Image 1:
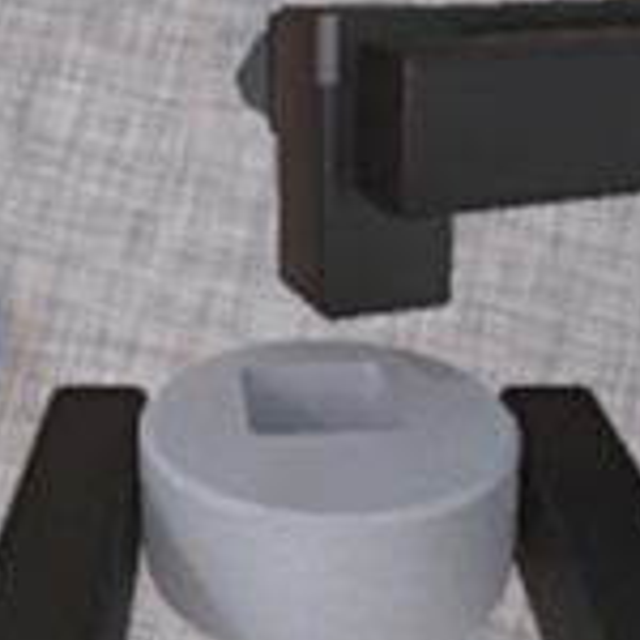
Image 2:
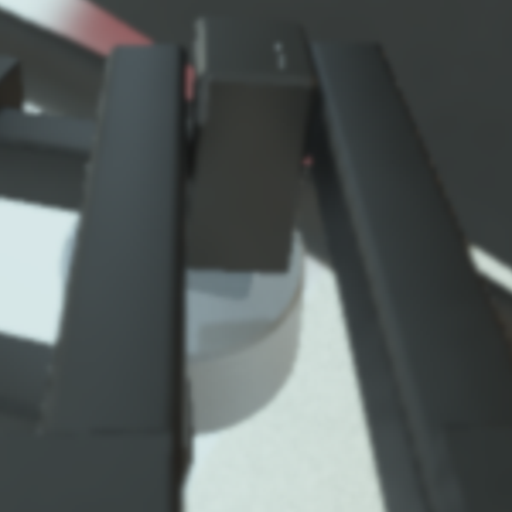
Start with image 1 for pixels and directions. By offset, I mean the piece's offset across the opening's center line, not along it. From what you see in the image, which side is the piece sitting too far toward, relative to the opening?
The right
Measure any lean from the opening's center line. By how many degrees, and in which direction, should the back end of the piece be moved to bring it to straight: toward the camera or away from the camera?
3°, toward the camera
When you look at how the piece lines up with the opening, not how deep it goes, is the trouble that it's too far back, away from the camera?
Yes
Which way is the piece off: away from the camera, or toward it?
away
